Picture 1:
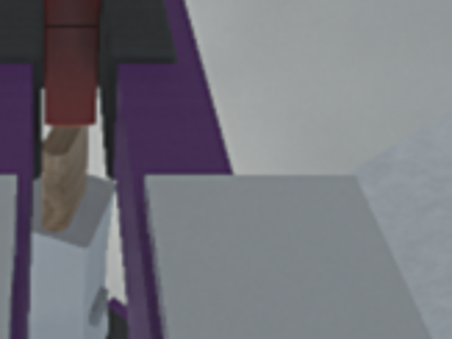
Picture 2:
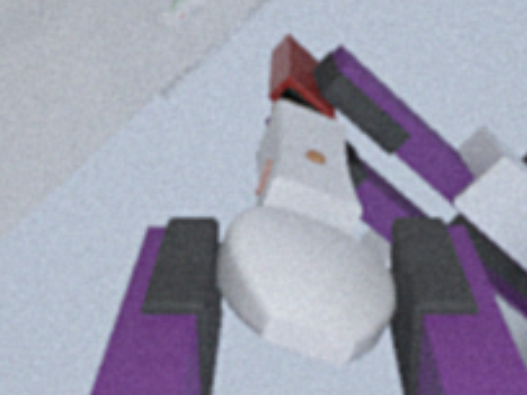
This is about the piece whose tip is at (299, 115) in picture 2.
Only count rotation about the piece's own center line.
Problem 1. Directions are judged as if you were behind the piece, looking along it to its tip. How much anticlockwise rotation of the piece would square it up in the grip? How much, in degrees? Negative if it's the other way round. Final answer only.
21.9
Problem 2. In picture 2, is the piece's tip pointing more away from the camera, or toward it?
Away
